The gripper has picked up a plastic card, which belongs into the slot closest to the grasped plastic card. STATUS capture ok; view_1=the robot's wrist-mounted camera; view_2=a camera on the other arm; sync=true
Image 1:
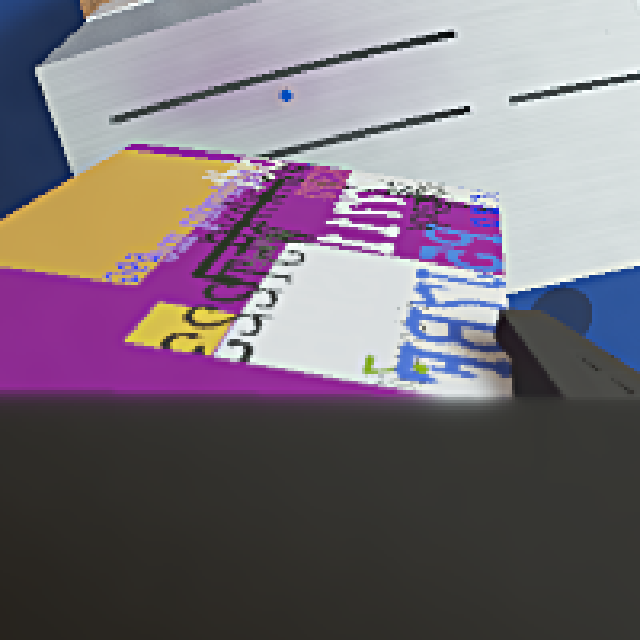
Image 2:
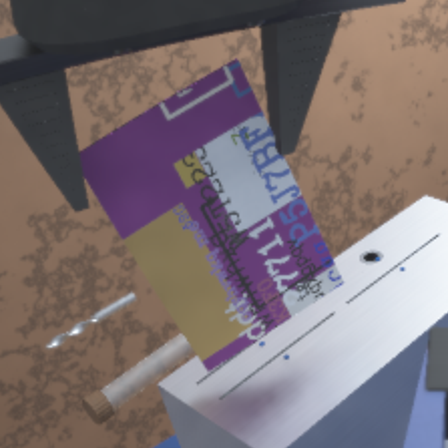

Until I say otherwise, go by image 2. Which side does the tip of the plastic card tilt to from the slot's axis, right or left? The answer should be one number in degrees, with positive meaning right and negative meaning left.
14

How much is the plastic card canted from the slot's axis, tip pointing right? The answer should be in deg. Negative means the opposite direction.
14

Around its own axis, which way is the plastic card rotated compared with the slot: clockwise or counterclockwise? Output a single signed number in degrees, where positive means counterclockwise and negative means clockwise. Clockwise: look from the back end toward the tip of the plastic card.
-20

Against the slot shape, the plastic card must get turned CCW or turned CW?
CCW

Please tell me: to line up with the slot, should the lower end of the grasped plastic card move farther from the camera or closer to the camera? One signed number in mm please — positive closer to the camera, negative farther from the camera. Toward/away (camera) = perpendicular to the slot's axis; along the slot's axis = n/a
0.7

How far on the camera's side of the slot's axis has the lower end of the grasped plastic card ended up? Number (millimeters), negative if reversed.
-0.7

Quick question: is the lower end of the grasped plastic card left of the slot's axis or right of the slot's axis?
Right

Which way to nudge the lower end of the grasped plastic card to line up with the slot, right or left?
Left
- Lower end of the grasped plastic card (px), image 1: x=311, y=167
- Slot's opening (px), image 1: x=300, y=148
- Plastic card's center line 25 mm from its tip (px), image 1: x=276, y=210
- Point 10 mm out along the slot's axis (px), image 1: x=303, y=167
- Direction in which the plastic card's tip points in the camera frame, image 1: [0.21, -0.46, 0.86]
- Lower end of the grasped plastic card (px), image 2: x=276, y=326
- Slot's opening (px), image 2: x=279, y=353
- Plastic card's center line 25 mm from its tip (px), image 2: x=244, y=269
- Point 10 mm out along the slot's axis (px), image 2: x=274, y=330
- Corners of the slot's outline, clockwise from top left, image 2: x=221, y=396, x=331, y=313, x=334, y=314, x=223, y=398
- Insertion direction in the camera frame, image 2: [0.08, 0.80, 0.60]
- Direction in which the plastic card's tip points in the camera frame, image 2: [0.31, 0.73, 0.61]
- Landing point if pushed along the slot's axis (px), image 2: x=282, y=351
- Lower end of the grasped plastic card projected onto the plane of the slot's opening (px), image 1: x=307, y=146

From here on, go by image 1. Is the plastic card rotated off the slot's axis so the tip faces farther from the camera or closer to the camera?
Farther
